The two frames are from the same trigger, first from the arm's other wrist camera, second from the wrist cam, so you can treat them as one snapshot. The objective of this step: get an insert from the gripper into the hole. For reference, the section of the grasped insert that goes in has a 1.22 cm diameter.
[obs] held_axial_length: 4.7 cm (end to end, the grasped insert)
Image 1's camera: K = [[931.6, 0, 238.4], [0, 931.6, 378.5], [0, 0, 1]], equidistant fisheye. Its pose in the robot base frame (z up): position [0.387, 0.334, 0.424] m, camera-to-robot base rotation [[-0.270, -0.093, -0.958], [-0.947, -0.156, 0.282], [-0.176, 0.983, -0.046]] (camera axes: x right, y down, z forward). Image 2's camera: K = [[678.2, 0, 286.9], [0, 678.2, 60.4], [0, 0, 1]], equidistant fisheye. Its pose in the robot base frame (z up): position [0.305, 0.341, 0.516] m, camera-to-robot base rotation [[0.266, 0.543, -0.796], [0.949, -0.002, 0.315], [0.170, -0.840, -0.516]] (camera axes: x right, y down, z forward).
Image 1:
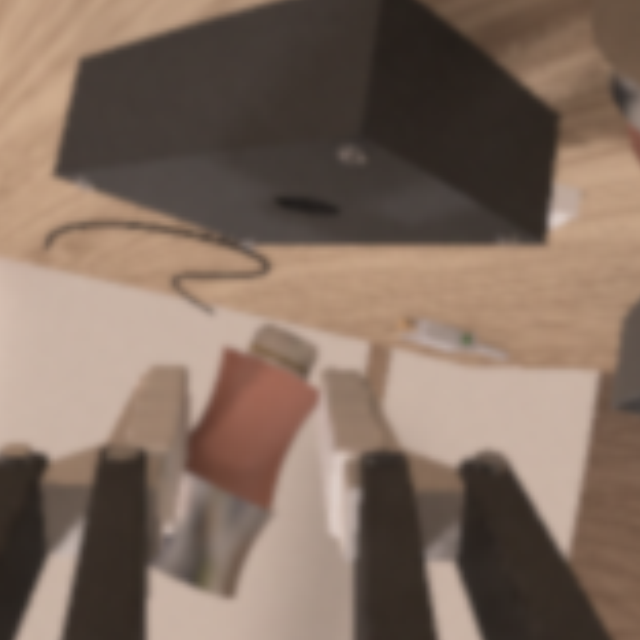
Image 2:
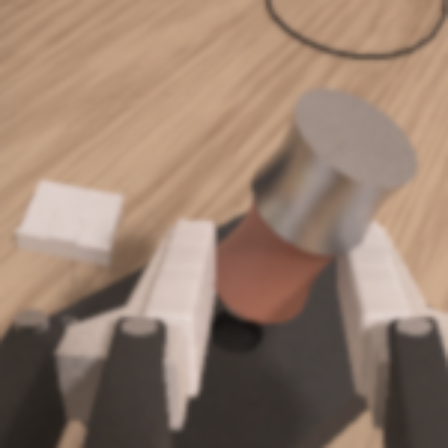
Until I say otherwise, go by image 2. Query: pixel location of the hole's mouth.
[236, 330]
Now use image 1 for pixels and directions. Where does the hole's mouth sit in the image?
[307, 206]
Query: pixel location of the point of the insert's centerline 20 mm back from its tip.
[243, 436]
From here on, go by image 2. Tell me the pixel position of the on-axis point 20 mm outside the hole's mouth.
[246, 279]
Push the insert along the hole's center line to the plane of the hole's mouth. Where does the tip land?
[230, 367]
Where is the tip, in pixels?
[244, 297]
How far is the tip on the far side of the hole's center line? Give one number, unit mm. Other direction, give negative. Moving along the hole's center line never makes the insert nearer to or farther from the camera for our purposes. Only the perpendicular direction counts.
-10.8
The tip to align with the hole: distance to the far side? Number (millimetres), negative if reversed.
10.8
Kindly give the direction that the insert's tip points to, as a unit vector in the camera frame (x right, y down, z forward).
[-0.42, 0.76, 0.49]
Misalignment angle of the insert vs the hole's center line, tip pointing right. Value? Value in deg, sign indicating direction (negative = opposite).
-15
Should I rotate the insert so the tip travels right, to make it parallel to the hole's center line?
yes
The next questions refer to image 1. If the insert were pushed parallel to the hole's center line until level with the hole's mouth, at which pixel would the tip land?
[315, 193]
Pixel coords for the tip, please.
[291, 336]
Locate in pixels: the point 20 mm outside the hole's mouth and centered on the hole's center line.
[289, 305]
